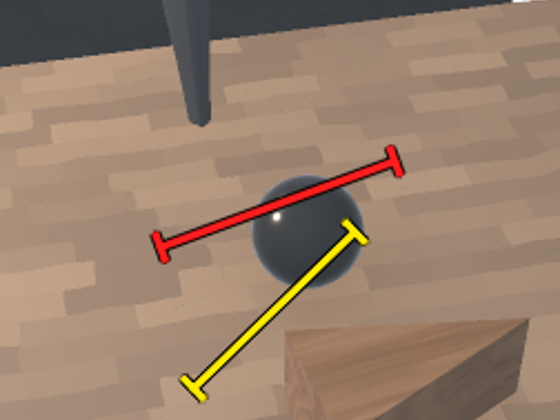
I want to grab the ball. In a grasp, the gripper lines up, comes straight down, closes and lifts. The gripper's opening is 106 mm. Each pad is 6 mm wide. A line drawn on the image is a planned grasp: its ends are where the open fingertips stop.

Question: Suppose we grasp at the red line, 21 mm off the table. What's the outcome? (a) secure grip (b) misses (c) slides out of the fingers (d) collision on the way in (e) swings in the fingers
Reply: c
